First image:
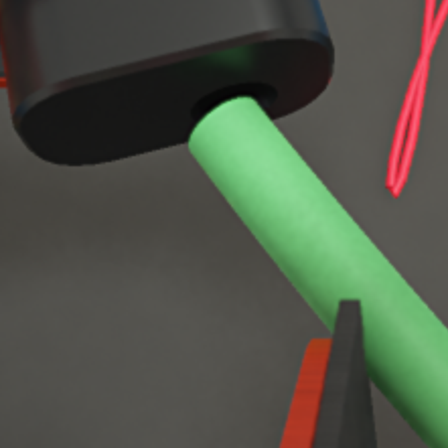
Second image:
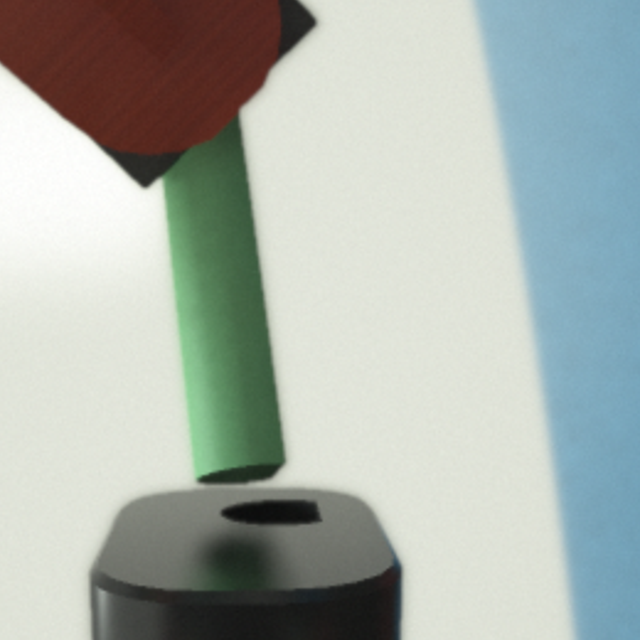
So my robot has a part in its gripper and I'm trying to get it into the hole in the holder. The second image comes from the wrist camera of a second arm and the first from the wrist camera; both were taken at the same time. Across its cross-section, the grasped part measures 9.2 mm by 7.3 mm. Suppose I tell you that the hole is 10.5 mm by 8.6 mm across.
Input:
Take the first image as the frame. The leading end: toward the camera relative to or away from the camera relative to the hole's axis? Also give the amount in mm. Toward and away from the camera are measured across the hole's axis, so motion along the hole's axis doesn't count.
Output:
toward, 2.8 mm
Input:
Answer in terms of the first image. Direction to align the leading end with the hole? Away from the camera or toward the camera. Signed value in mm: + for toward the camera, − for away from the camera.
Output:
-2.8
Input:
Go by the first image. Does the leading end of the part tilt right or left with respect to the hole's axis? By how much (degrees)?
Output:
left, 21°
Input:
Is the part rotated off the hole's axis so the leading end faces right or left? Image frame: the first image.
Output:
left
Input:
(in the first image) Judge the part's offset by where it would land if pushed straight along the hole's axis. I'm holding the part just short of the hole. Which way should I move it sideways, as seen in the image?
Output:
Right.
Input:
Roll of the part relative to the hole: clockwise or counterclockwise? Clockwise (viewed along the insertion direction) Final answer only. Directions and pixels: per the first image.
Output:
counterclockwise
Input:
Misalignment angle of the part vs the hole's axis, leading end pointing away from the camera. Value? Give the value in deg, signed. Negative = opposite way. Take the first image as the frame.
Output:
6
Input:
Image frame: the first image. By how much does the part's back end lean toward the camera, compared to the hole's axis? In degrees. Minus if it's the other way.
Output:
6
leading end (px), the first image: [223, 127]
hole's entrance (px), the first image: [234, 104]
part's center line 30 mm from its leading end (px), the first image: [390, 333]
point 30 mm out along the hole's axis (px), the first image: [307, 352]
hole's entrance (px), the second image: [281, 511]
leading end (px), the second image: [248, 475]
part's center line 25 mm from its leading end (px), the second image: [215, 200]
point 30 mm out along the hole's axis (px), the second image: [276, 160]
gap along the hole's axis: 3.6 mm
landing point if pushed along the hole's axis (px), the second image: [249, 517]
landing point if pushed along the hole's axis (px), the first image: [215, 98]
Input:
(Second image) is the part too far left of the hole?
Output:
yes
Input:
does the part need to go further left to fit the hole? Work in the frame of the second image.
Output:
no
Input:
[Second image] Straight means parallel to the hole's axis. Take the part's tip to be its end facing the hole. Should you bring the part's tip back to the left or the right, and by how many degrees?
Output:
The left, 6°
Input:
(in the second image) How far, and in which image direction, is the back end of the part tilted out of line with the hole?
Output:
6° to the left
